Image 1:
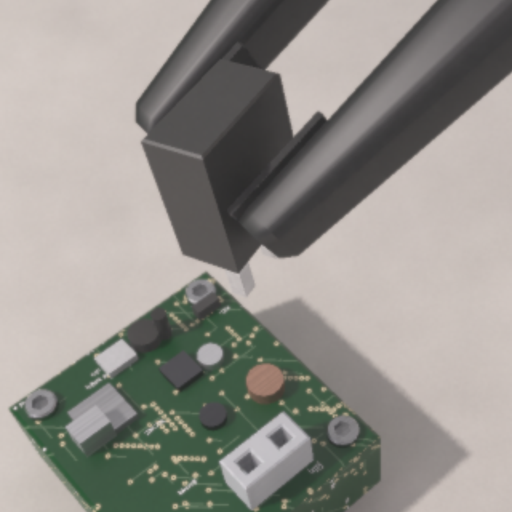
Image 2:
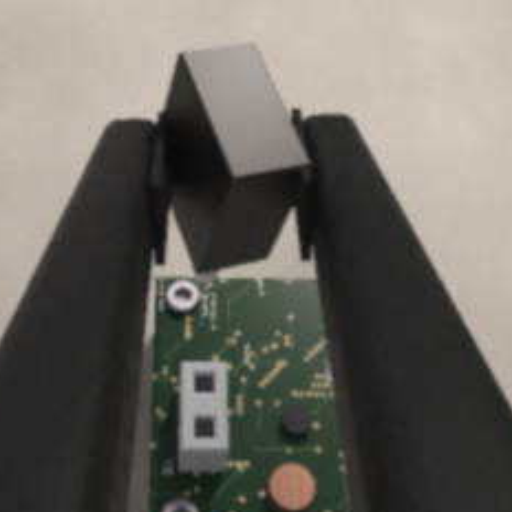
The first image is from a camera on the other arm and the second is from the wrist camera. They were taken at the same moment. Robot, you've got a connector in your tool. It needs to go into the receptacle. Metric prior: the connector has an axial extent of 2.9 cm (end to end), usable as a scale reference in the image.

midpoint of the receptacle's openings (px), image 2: (204, 404)
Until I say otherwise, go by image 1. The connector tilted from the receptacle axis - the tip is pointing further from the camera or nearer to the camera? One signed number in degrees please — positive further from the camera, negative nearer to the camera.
-8
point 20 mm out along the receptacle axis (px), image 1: (253, 398)
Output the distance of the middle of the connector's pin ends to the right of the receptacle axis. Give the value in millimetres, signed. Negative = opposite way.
5
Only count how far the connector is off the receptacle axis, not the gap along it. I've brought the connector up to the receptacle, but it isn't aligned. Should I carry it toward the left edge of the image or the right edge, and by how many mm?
The left edge, 5 mm
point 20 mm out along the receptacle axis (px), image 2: (209, 354)
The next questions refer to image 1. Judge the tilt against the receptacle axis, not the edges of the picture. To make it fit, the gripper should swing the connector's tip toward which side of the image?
Left
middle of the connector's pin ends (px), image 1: (259, 269)
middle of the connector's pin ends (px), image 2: (193, 246)
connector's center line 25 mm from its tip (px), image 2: (236, 128)
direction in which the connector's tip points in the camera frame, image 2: [-0.22, 0.61, 0.76]
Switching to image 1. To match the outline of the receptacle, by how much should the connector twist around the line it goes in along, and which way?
Clockwise, 19°.
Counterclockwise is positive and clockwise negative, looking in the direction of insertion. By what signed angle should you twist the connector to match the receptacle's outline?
-19°
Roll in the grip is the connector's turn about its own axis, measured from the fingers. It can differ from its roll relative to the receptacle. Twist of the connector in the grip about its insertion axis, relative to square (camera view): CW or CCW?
CCW
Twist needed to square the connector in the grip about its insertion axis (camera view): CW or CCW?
CW
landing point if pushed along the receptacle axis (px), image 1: (291, 452)
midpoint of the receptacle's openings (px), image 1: (264, 448)
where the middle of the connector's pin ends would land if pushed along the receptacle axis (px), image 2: (181, 422)
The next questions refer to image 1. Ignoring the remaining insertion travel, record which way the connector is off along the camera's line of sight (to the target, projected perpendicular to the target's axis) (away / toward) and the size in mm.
Toward, 2 mm
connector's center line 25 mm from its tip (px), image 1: (218, 130)
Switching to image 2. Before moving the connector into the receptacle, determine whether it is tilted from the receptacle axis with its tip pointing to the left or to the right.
left
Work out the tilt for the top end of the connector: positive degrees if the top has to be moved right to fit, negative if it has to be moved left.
-9°
